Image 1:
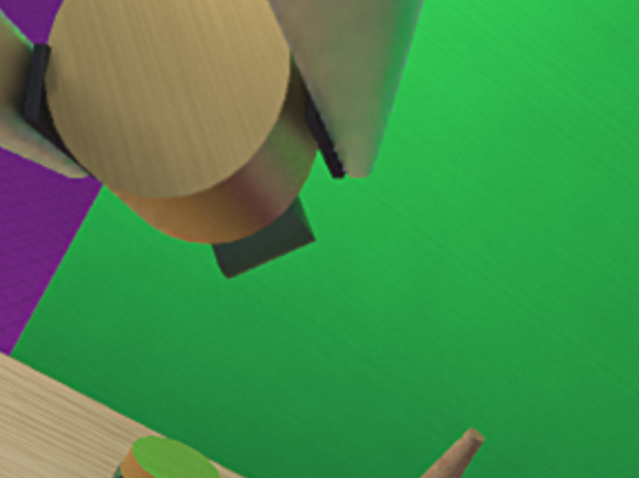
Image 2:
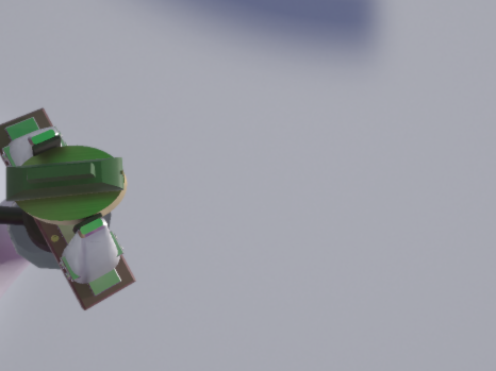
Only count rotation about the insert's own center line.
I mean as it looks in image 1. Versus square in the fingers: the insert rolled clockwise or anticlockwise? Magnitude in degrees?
Anticlockwise, 23.0°
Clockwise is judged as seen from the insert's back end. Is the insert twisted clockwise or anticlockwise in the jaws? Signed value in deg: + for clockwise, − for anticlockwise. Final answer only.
-23.0
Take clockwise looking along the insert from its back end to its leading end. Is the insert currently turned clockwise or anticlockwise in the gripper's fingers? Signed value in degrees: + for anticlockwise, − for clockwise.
23.0
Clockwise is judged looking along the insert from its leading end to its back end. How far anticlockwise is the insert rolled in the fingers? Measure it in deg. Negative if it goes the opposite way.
-23.0
